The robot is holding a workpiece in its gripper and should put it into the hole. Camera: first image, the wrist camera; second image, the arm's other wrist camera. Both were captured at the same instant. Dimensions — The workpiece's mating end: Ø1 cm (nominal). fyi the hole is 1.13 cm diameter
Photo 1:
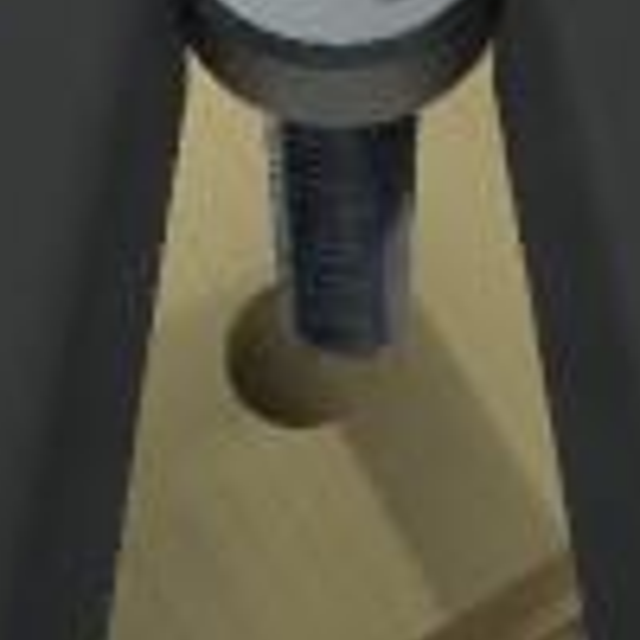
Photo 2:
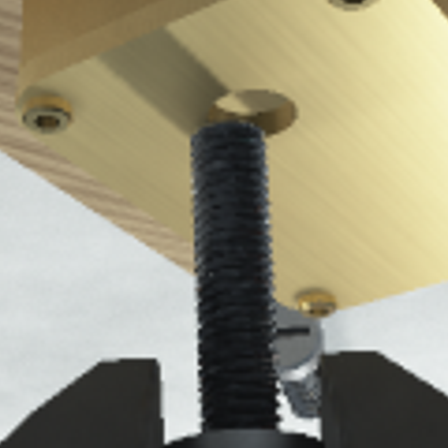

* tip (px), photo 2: (228, 136)

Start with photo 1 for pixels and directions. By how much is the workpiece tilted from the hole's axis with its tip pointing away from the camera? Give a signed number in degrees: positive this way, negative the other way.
-5.4
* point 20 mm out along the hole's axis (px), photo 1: (295, 247)
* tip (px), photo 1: (344, 300)
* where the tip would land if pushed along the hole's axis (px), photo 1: (344, 303)
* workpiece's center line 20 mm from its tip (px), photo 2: (234, 282)
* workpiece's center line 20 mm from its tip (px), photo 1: (342, 163)
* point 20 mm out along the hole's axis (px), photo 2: (260, 256)
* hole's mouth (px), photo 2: (252, 115)

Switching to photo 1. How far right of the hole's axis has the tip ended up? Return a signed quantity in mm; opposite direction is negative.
+3.3

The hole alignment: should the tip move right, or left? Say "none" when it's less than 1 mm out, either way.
left
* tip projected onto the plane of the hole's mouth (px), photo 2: (228, 132)
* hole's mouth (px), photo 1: (301, 353)

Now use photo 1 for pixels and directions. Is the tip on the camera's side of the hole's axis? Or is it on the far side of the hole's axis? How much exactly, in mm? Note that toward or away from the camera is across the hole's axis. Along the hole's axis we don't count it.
3.7 mm to the far side

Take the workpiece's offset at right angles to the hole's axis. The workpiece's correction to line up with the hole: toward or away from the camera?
Toward
